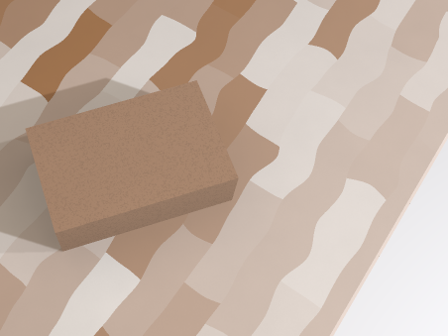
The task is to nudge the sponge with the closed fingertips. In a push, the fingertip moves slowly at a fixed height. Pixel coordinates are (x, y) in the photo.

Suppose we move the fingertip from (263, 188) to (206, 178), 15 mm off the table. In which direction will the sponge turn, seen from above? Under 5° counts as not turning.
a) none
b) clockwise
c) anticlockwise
a
